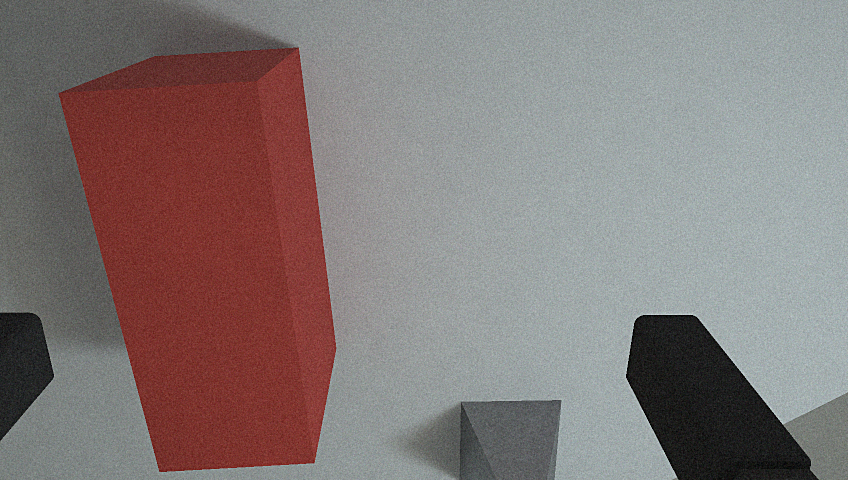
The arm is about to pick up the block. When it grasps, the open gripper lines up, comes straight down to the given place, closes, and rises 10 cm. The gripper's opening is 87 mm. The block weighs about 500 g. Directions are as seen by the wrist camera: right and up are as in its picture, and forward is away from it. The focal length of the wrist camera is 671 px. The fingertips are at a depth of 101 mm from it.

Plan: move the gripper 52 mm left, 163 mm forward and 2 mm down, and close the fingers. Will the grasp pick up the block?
Yes.

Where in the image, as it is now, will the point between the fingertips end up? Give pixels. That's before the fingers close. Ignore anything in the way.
[259, 285]
